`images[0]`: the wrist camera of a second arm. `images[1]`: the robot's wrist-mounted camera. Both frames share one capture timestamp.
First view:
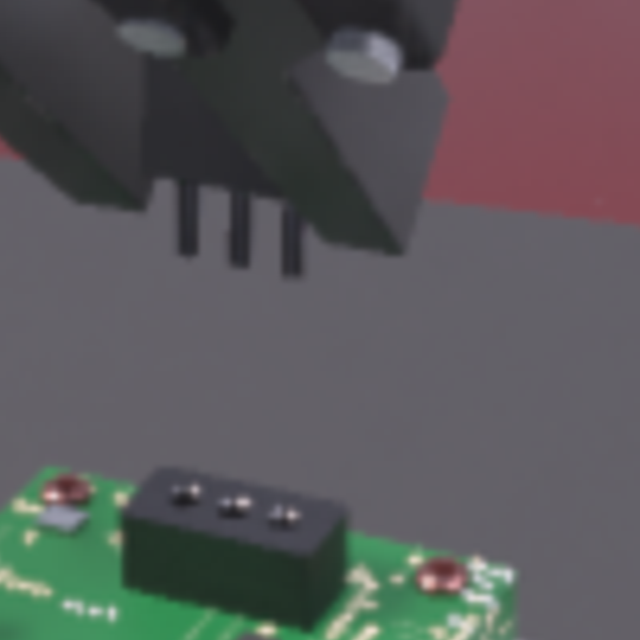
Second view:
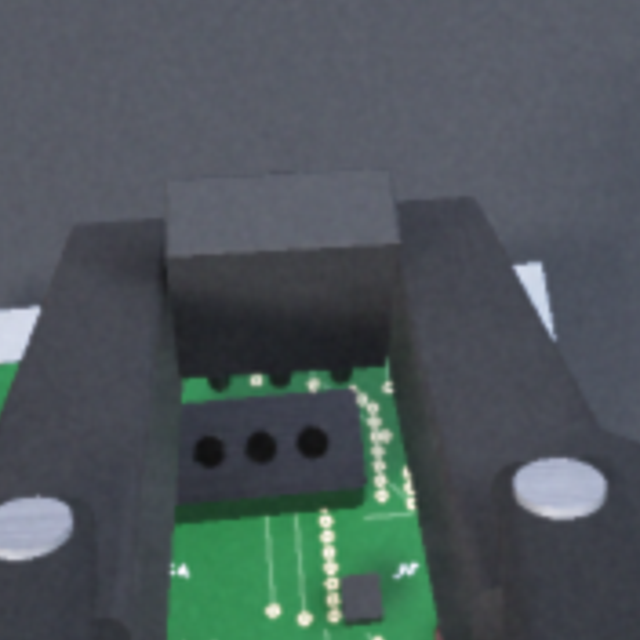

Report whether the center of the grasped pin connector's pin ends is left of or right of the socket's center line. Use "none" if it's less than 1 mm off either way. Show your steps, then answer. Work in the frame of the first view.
Tip at (239, 264), socket at (233, 508)
Gap along the axis ≈ 25.8 mm
Pushed straight in, it lands at (250, 519)
Its miss has a component of 16.5 px right
Scale that way ≈ 10.78 px/mm
Offset = 16.5 / 10.78 = 1.5 mm
Answer: right
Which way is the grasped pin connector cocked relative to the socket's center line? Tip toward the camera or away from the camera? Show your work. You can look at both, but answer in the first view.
If it were straight, the grasped pin connector would be seen about 65° from end-on
It's seen about 70° from end-on
Its top leans 70 - 65 = 5° away from the camera, so its tip points toward the camera
Answer: toward
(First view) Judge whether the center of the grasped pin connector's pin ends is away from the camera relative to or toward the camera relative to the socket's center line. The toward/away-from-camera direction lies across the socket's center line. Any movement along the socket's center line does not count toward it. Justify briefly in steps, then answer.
The first view: tip at (239, 264), socket at (233, 508)
The second view: tip at (280, 377), socket at (261, 445)
Let g be the gap along the axis, d the offset away from the first view's camera, and s the offset to the right in the first view
s ≈ 1.5 mm
In the first view it looks 21.1 mm out along the axis: 0.86 g + 0.51 d = 21.1
In the second view it looks 5.2 mm out along the axis: 0.25 g + 0.88 d + 0.39 s = 5.2
Solving: g = 25.8 mm, d = -2.1 mm
Answer: toward
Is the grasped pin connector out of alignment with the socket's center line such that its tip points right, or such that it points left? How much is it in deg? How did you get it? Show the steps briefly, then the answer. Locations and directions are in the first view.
Tip at (239, 264)
10 mm back along its center line: (242, 154)
If it were straight, that would be at (233, 157)
The difference has a component of 9.2 px right
At about 11.74 px/mm, that's 9.2 / 11.74 = 0.8 mm
Its top leans asin(0.8 / 10) = 5° that way, so its tip points left
Answer: left, 5°
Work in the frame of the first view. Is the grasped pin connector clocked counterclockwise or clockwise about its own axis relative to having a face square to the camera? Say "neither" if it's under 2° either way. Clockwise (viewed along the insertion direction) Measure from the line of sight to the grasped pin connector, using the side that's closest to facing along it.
clockwise
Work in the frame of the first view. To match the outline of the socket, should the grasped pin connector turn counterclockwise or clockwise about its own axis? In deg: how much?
counterclockwise, 1°
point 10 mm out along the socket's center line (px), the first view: (229, 413)
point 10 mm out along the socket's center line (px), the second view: (257, 417)
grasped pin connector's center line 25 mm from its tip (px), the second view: (280, 233)
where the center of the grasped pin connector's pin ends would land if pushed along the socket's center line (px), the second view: (285, 456)
